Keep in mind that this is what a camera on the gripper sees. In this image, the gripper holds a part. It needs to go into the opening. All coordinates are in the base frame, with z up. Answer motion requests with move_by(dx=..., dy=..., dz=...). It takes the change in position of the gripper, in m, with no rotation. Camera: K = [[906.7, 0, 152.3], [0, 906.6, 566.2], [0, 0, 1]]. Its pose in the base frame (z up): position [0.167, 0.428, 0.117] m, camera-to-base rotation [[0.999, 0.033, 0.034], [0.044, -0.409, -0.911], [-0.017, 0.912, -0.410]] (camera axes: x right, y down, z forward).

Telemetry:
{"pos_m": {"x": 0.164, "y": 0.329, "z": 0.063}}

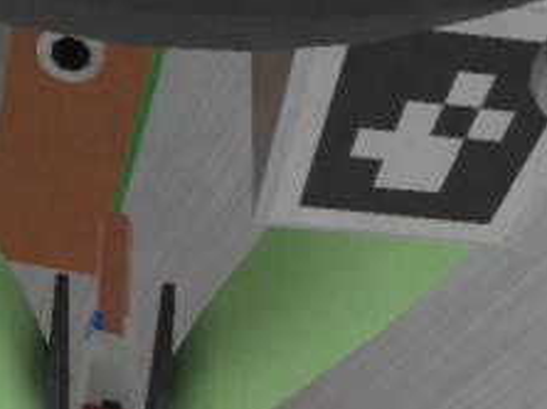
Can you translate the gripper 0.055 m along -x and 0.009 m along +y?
move_by(dx=-0.055, dy=0.009, dz=0.000)
